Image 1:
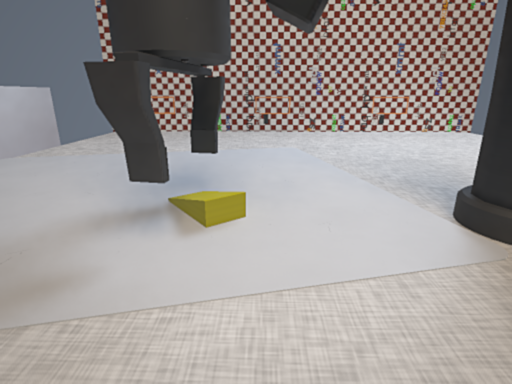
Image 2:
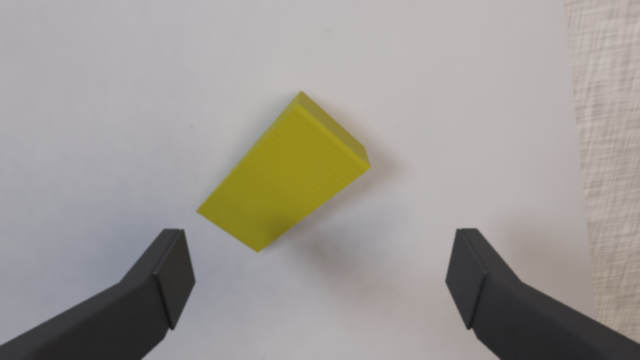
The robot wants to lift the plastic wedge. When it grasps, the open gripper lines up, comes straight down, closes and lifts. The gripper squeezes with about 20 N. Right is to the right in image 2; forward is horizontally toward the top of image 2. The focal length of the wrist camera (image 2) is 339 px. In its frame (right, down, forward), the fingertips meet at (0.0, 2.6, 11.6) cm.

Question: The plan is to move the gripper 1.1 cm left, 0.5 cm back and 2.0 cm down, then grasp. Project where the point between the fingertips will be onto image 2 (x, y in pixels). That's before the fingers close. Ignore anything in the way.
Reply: (294, 234)

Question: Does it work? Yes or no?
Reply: No

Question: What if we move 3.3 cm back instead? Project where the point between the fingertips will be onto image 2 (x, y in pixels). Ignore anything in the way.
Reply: (320, 323)
